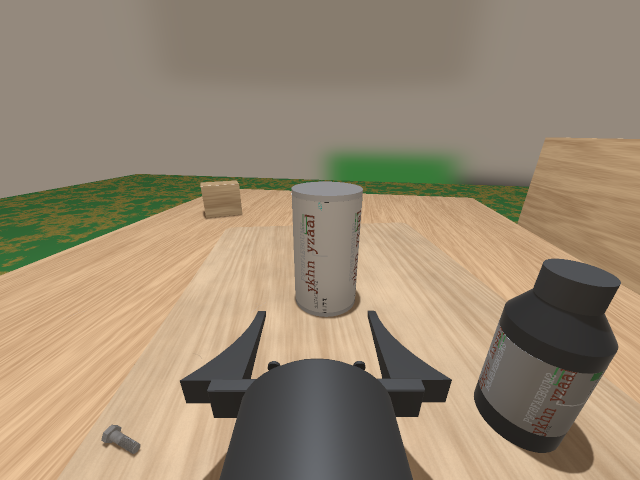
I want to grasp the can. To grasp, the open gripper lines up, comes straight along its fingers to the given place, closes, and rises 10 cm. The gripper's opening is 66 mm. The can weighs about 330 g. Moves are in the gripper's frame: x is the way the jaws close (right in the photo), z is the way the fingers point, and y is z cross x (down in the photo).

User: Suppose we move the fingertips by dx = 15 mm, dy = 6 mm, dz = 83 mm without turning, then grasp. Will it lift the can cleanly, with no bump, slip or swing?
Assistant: No
